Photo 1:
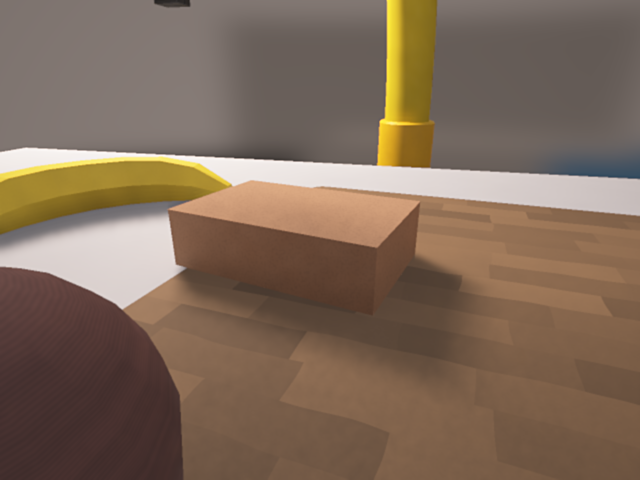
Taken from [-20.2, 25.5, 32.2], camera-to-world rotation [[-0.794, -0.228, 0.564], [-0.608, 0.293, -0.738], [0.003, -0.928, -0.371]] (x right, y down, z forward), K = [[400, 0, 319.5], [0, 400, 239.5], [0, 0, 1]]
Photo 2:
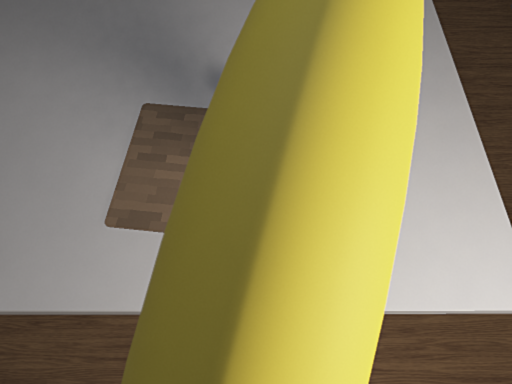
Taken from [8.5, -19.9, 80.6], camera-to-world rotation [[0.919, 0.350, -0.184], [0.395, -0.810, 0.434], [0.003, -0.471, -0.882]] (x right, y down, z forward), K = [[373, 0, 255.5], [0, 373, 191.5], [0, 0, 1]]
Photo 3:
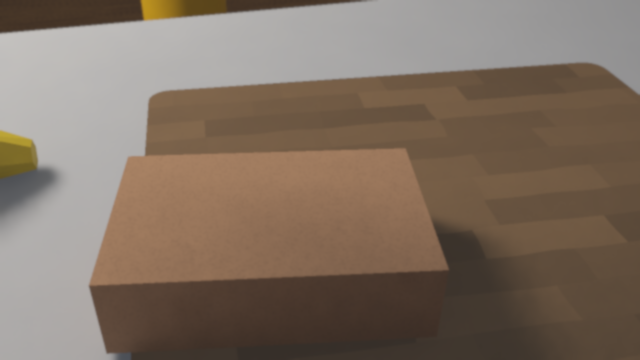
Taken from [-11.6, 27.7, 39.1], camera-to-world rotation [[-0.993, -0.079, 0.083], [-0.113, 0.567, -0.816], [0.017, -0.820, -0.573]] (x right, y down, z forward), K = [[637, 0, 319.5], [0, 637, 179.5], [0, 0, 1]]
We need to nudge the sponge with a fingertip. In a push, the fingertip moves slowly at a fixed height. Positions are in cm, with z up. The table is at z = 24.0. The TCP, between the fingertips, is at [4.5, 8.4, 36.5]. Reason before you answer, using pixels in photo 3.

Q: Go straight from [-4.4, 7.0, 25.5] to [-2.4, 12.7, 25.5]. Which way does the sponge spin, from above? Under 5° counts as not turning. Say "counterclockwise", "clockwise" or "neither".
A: Center of mass: [271, 240]
Path: [191, 151] to [85, 239]
Looking along the push, its line passes 5.4 cm right of the center of mass.
Pushing on the right turns it counterclockwise.
Answer: counterclockwise
